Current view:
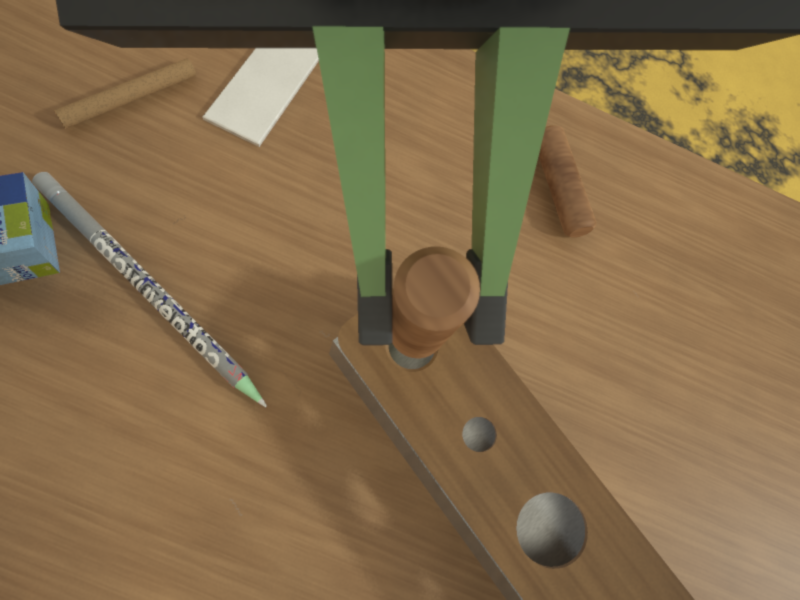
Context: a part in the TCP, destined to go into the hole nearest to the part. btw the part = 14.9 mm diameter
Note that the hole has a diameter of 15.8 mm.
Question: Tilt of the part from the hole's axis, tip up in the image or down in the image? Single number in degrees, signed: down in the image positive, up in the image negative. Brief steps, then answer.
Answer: Tip at [416, 331]
50 mm back along its center line: [435, 291]
If it were straight, that would be at [429, 285]
The difference has a component of 5.9 px down in the image
At about 5.46 px/mm, that's 5.9 / 5.46 = 1.1 mm
Its rear end leans asin(1.1 / 50) = 1° that way, so its tip points up in the image
Final answer: -1
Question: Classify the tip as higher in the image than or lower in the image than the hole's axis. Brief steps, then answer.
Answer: Tip at [416, 331], hole at [412, 345]
Gap along the axis ≈ 34.2 mm
Pushed straight in, it lands at [412, 348]
Its miss has a component of 3.0 px down in the image
Scale that way ≈ 3.0 px/mm
Offset = 3.0 / 3.0 = 1.0 mm
Final answer: lower
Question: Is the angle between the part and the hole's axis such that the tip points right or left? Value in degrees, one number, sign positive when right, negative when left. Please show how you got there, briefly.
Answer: Tip at [416, 331]
50 mm back along its center line: [435, 291]
If it were straight, that would be at [429, 285]
The difference has a component of 5.3 px right
At about 5.62 px/mm, that's 5.3 / 5.62 = 0.9 mm
Its rear end leans asin(0.9 / 50) = 1° that way, so its tip points left
Final answer: -1
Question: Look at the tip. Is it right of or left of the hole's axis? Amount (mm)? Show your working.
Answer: Tip at [416, 331], hole at [412, 345]
Gap along the axis ≈ 34.2 mm
Pushed straight in, it lands at [412, 348]
Its miss has a component of 0.1 px right
Scale that way ≈ 3.01 px/mm
Offset = 0.1 / 3.01 = 0.0 mm
Final answer: 0.0 mm
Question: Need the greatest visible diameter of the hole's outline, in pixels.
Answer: 47 px
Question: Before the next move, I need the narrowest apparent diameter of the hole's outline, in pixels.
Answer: 47 px
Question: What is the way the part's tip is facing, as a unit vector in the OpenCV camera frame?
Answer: [-0.03, 0.20, 0.98]
